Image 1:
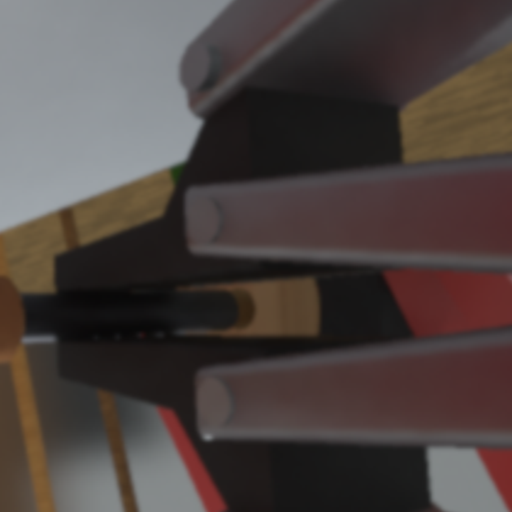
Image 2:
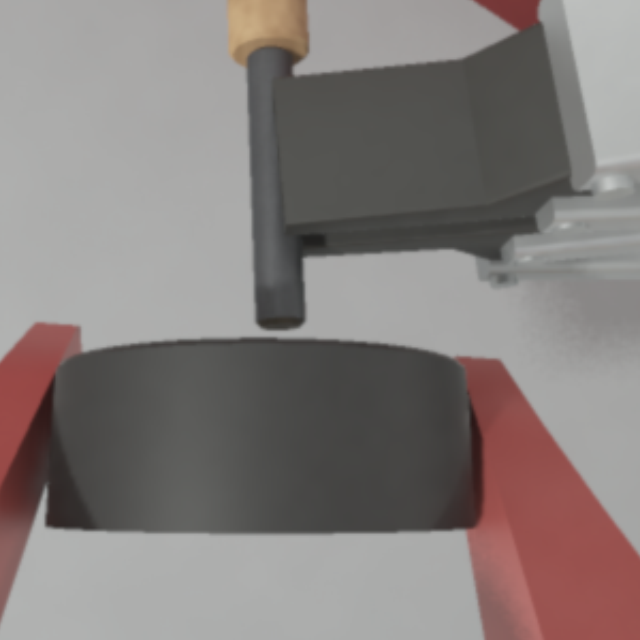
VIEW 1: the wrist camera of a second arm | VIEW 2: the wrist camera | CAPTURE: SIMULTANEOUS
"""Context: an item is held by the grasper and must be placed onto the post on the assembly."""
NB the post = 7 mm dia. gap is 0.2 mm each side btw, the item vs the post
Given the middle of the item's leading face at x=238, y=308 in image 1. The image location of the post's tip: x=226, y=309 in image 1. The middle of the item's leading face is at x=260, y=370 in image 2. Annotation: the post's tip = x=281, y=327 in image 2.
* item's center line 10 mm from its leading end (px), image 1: x=278, y=307
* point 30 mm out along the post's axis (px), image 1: x=348, y=305
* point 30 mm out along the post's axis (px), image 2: x=291, y=565
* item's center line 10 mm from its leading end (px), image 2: x=260, y=447
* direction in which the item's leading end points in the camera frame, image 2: [0.00, -0.95, 0.31]
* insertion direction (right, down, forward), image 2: [-0.04, -0.95, 0.30]
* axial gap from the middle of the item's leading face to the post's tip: 5.6 mm
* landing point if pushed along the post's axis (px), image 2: x=259, y=328
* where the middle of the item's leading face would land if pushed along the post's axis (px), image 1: x=213, y=309
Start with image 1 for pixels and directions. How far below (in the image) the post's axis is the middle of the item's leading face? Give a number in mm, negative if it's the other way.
-0.1
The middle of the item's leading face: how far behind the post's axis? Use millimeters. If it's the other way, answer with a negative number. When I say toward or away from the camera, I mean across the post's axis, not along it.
2.9
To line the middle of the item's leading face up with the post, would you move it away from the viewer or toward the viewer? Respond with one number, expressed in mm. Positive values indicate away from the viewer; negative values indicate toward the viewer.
-2.9
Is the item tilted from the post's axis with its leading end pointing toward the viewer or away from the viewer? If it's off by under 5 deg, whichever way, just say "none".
none
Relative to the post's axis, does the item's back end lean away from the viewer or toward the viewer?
away
